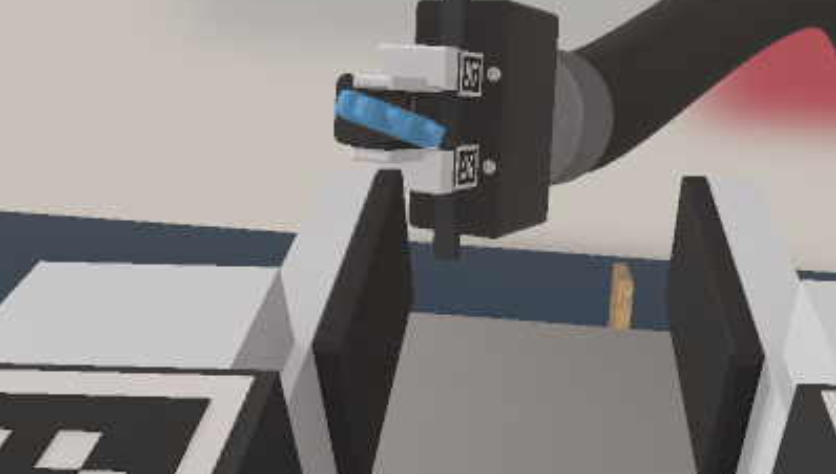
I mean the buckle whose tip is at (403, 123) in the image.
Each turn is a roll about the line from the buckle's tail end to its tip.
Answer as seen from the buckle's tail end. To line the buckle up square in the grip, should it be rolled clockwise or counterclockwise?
clockwise
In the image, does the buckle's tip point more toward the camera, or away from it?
toward
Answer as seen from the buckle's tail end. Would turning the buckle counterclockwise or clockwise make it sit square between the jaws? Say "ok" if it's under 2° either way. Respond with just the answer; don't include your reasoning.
clockwise
